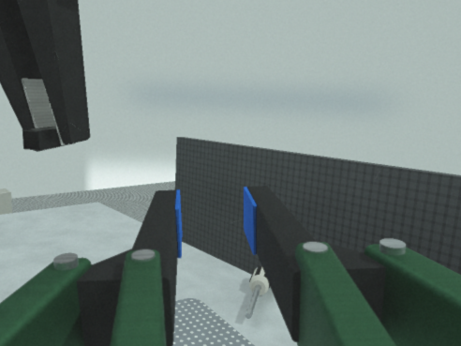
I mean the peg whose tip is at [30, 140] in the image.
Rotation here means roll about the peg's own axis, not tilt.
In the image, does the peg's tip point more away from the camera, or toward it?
Toward
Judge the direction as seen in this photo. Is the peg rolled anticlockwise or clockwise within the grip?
Clockwise
